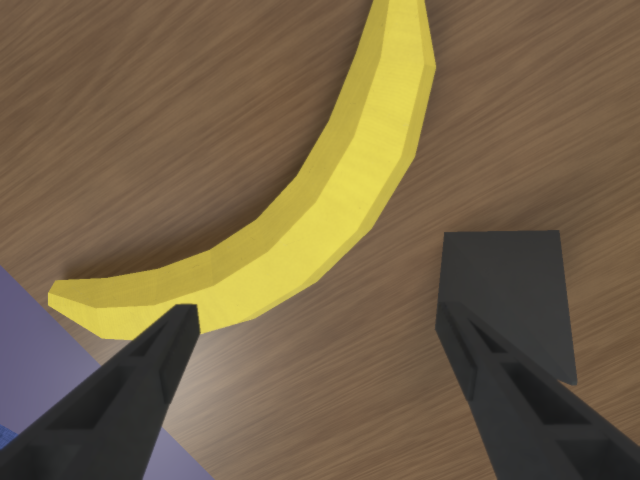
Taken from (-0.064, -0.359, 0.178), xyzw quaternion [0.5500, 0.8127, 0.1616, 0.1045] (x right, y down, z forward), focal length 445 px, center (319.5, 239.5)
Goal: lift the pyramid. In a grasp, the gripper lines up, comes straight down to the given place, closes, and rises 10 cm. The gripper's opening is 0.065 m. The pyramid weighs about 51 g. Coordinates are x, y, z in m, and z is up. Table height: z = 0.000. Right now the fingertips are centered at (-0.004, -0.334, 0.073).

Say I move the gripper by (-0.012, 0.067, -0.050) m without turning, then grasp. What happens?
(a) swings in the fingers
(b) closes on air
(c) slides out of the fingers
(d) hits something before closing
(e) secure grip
e

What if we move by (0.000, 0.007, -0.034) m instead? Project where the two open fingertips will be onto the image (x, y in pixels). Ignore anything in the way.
(242, 271) and (429, 269)

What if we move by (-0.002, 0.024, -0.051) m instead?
(293, 263) and (461, 262)

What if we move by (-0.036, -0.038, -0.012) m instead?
(108, 134) and (359, 133)

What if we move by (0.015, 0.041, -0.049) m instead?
(318, 315) and (479, 313)

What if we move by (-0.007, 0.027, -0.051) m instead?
(304, 253) and (473, 251)

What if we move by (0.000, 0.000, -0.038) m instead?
(225, 259) and (409, 258)

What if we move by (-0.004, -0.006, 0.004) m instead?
(177, 307) and (426, 304)

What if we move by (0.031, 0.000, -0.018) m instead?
(186, 362) and (381, 360)
